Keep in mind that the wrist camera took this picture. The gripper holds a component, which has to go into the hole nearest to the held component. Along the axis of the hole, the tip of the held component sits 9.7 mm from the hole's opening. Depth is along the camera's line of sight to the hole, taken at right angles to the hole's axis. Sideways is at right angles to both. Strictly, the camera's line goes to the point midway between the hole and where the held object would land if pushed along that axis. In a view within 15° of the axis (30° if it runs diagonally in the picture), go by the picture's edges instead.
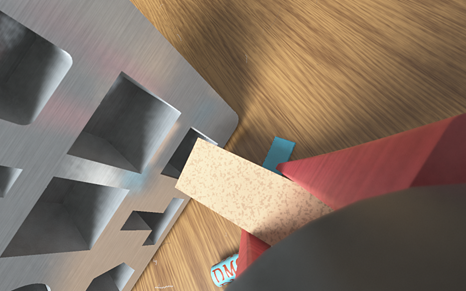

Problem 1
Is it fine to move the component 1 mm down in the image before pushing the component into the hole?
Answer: Not yet. That move goes the wrong way. Swing the component's rear end 8.0° down in the image and 6.3° towards the camera, pivoting on its tip. Twist it 4.0° clockwise, as seen from its rear end. Shift the component 1 mm up in the image. Then guide it straight in.

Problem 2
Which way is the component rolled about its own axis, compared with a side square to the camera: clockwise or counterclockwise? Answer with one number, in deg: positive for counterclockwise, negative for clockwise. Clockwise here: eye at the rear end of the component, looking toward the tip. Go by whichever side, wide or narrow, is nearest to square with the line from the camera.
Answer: 7.0
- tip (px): (199, 165)
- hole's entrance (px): (191, 157)
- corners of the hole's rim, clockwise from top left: (191, 127), (216, 144), (192, 182), (161, 173)
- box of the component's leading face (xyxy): [174, 137, 219, 188]
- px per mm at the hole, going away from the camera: 0.8
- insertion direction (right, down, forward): [-0.72, -0.45, 0.52]
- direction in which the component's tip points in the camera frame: [-0.83, -0.38, 0.40]
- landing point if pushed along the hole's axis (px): (190, 158)
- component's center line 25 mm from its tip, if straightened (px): (224, 184)
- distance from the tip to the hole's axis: 1 mm
